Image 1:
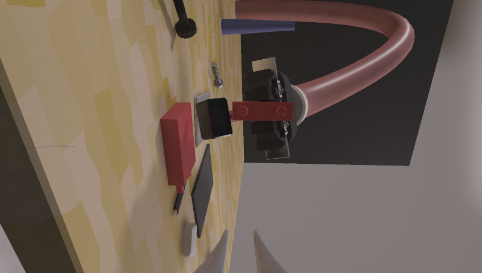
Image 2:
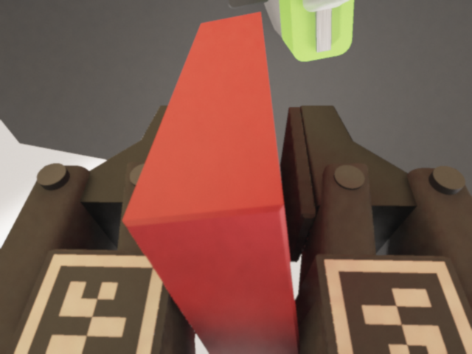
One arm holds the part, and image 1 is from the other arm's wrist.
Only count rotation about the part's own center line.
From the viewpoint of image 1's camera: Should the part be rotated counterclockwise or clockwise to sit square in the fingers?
Counterclockwise
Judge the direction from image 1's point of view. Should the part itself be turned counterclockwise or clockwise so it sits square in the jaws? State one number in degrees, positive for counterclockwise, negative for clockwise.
10
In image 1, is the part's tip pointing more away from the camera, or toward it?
Toward
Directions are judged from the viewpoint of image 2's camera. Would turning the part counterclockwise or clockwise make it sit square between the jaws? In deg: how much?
10° clockwise
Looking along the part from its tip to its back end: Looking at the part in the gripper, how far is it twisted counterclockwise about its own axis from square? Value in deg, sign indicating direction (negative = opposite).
-10
